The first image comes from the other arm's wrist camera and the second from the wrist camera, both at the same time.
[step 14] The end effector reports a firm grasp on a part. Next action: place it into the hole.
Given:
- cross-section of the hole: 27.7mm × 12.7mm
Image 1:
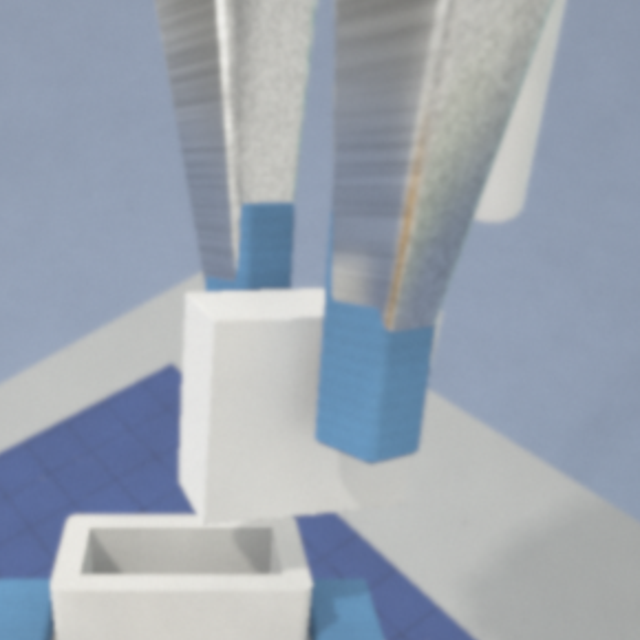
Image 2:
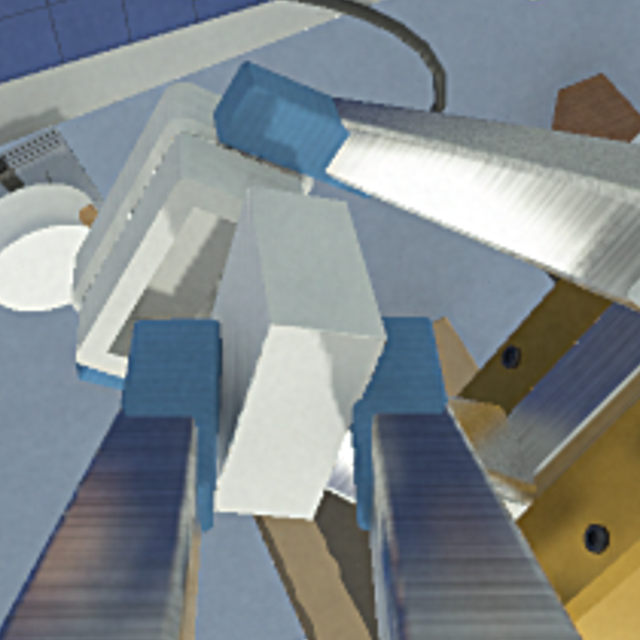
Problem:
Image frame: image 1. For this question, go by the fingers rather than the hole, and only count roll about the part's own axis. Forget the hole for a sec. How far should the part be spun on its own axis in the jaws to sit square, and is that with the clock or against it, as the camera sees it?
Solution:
15 degrees against the clock
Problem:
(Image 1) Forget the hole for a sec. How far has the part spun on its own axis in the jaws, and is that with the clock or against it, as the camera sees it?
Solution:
15 degrees with the clock
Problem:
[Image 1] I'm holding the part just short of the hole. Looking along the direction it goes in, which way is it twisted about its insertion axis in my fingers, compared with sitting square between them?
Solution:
Clockwise
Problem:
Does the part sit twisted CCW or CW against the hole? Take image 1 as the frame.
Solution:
It sits twisted 14° CCW.
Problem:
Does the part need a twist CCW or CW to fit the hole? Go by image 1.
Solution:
It needs a 14° twist CW.
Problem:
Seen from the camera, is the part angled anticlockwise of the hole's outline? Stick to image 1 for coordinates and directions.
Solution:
Yes
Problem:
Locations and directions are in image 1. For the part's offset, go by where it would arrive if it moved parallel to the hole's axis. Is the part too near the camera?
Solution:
Yes
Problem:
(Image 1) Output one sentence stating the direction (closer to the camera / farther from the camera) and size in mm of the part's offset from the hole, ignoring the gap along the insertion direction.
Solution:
The part is 2.2 mm closer to the camera.
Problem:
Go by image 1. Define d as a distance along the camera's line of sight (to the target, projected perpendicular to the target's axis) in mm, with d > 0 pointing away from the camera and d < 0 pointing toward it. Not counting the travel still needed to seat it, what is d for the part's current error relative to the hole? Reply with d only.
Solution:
-2.2
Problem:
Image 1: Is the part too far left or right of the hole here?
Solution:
right
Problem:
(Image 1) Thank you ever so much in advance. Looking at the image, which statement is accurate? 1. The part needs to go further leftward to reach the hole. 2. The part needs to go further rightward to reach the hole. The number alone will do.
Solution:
1
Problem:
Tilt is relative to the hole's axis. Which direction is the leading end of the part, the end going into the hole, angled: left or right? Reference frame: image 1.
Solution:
left
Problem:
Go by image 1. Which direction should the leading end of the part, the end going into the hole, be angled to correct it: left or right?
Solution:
right
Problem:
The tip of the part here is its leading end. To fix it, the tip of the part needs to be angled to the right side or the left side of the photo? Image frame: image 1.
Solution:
It needs to be angled to the right side.
